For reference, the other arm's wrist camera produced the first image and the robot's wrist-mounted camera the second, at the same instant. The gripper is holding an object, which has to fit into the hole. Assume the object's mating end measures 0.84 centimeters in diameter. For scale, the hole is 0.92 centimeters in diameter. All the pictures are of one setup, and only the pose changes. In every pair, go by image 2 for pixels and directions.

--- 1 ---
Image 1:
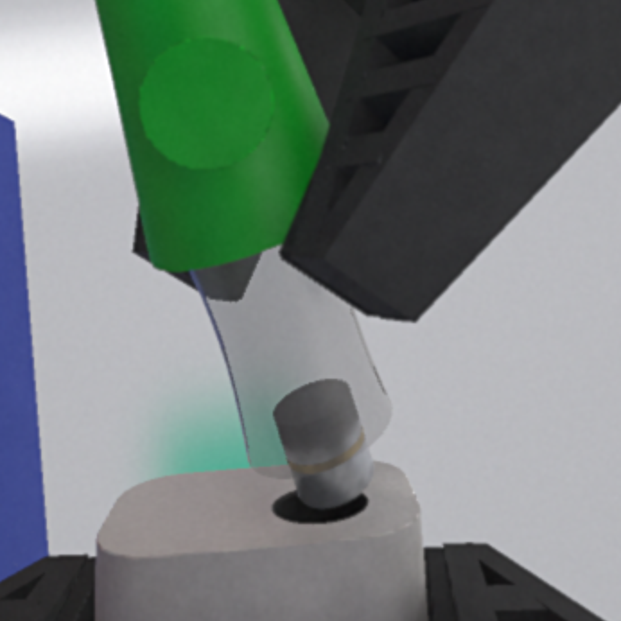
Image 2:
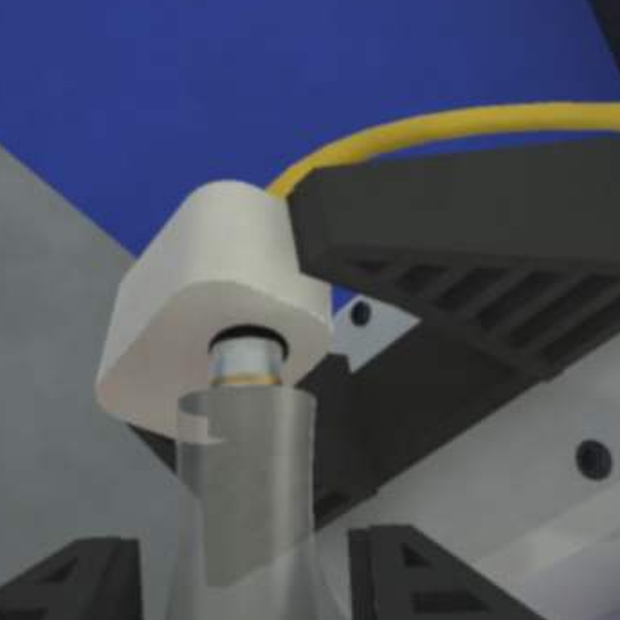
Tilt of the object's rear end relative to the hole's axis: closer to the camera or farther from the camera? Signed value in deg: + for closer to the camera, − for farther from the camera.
-19
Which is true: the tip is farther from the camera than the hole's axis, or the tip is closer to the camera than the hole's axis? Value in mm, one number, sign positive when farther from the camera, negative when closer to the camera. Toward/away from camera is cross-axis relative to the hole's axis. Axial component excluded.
-2
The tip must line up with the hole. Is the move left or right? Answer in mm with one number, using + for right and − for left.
0

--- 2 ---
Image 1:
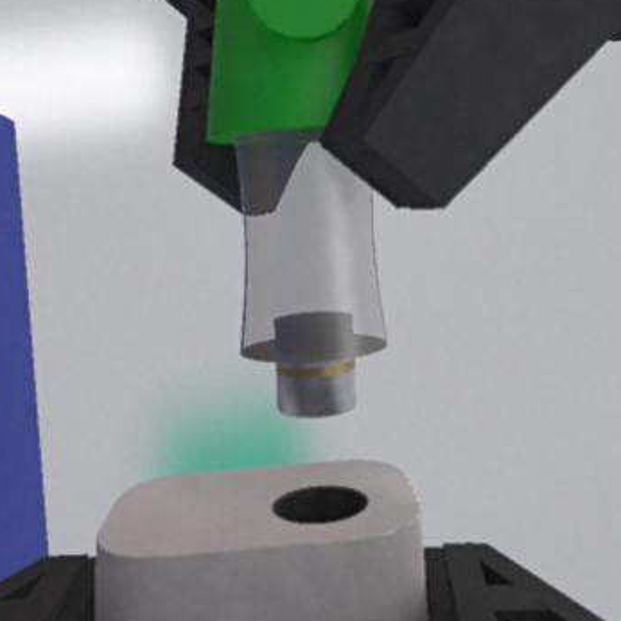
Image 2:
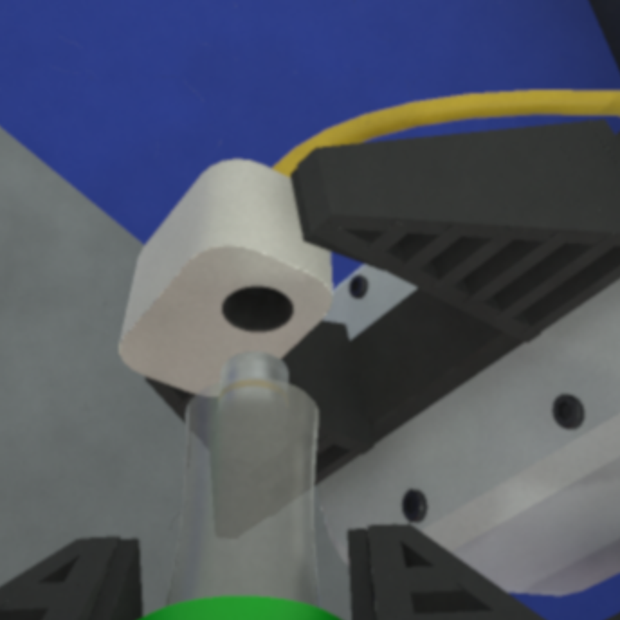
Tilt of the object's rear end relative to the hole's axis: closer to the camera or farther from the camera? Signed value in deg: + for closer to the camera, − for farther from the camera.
0
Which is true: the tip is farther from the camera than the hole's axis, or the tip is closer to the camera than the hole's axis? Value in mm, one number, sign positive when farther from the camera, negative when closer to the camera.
0
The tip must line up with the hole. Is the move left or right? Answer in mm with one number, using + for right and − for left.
0
